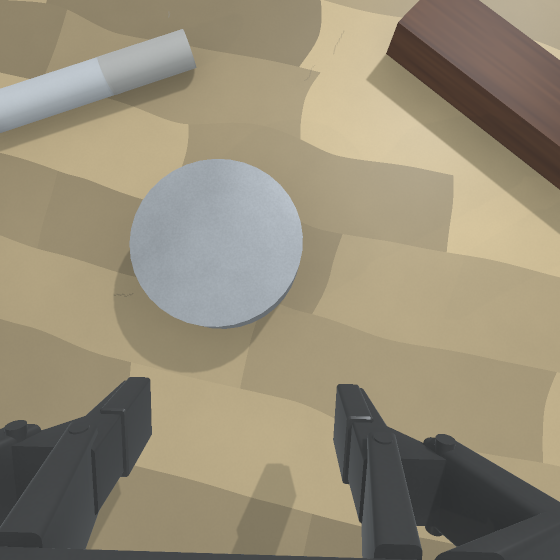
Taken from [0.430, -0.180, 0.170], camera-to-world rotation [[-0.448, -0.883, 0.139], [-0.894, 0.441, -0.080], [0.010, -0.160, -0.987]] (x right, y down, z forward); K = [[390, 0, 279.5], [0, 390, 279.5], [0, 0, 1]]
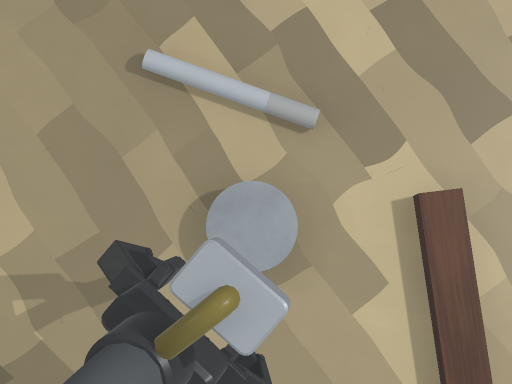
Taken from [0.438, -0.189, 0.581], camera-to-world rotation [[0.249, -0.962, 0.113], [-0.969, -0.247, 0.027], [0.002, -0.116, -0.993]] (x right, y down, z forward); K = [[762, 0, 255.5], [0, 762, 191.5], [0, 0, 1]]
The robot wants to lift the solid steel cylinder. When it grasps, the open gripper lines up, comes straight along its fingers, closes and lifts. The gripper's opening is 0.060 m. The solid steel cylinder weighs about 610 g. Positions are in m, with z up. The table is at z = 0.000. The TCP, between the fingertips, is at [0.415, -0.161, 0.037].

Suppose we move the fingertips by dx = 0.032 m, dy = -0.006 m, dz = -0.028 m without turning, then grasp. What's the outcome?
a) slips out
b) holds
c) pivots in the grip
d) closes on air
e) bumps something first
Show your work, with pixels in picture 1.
Open fingertips: [154, 317] and [300, 322]
Their height above the table: 0.009 m
Way in: a finger hits the solid steel cylinder at [151, 294].
Answer: e
